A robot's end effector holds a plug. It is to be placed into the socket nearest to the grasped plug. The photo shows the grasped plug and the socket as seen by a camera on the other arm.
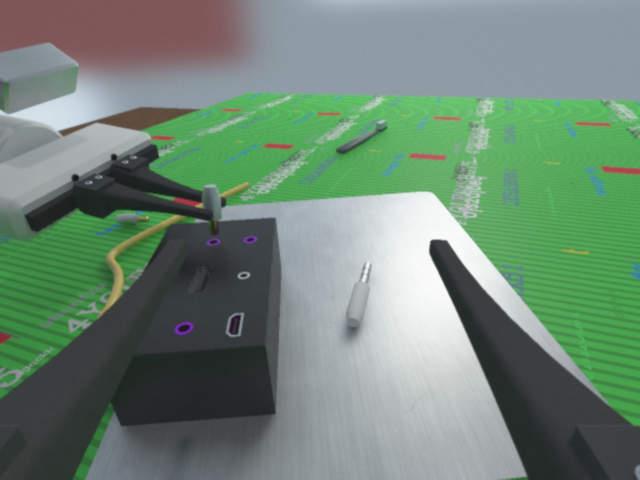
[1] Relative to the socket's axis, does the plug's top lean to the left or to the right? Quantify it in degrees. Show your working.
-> Leading end at (214, 234)
30 mm back along its center line: (210, 189)
If it were straight, that would be at (206, 191)
The difference has a component of 4.4 px to the right
At about 1.68 px/mm, that's 4.4 / 1.68 = 2.6 mm
Its top leans asin(2.6 / 30) = 5° that way, so its leading end points to the left
Answer: right, 5°

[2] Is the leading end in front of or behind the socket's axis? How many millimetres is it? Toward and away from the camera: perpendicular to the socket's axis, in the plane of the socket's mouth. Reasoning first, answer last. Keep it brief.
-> Leading end at (214, 234), socket at (213, 242)
Gap along the axis ≈ 5.1 mm
Pushed straight in, it lands at (216, 241)
Its miss has a component of 0.2 px away from the viewer
Scale that way ≈ 0.71 px/mm
Offset = 0.2 / 0.71 = 0.3 mm
Answer: behind, 0.3 mm

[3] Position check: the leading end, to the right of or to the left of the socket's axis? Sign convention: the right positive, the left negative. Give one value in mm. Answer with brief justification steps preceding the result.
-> Leading end at (214, 234), socket at (213, 242)
Gap along the axis ≈ 5.1 mm
Pushed straight in, it lands at (216, 241)
Its miss has a component of 2.6 px to the right
Scale that way ≈ 1.59 px/mm
Offset = 2.6 / 1.59 = 1.6 mm
Answer: 1.6

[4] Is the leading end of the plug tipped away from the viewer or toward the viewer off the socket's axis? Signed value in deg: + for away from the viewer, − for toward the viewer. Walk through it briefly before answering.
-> If it were straight, the plug would be seen about 63° from end-on
It's seen about 70° from end-on
Its top leans 70 - 63 = 7° away from the viewer, so its leading end points toward the viewer
Answer: -7
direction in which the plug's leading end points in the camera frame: [-0.01, 0.93, 0.38]
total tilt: 8°
